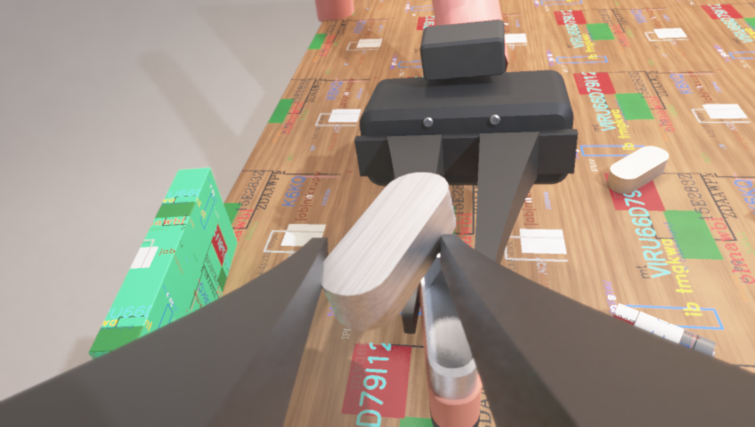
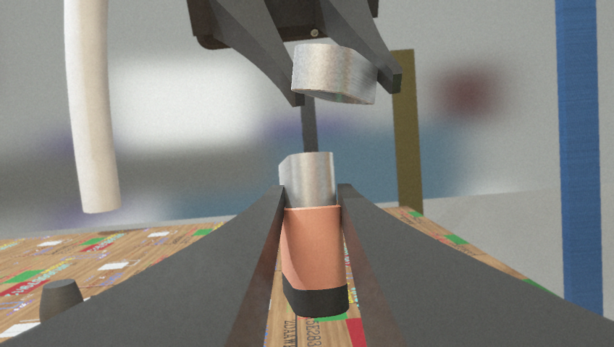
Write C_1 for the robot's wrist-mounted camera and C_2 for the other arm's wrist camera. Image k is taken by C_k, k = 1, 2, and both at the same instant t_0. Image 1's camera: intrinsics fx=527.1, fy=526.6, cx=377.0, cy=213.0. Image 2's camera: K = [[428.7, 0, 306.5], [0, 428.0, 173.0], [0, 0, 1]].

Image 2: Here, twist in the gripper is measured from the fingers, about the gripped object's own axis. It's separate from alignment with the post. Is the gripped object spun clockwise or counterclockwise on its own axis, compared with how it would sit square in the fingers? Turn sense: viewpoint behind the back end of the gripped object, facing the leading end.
clockwise
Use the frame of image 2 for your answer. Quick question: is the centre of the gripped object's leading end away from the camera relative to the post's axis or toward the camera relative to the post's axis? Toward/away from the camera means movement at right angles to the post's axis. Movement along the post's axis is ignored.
toward
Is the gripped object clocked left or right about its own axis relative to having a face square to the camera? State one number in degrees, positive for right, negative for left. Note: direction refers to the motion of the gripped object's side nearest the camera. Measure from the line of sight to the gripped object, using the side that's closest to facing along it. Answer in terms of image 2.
-18
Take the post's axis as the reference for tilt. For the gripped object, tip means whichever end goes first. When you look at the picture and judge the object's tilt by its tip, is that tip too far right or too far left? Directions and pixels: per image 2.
The tip is too far left.
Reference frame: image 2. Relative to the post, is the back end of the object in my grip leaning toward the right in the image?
Yes
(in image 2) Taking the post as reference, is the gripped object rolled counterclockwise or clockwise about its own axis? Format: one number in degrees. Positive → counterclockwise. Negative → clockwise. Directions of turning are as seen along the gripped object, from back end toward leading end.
-31
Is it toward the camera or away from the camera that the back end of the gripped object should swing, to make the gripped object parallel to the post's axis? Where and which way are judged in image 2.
away
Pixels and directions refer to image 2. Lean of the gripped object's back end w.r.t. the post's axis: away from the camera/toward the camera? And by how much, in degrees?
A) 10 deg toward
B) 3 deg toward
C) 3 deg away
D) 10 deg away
A
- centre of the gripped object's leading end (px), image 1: (398, 262)
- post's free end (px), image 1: (447, 307)
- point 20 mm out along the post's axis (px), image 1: (445, 272)
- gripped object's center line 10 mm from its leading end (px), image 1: (390, 238)
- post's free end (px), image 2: (303, 160)
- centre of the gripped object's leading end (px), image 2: (336, 98)
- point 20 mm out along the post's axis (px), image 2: (299, 106)
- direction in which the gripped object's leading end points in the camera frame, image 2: [-0.09, 0.99, 0.11]
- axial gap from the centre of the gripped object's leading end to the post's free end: 22 mm
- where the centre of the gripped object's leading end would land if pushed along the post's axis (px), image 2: (340, 157)
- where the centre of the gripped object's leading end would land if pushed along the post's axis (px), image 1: (404, 301)
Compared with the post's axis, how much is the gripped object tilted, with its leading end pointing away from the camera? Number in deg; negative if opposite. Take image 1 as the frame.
-11
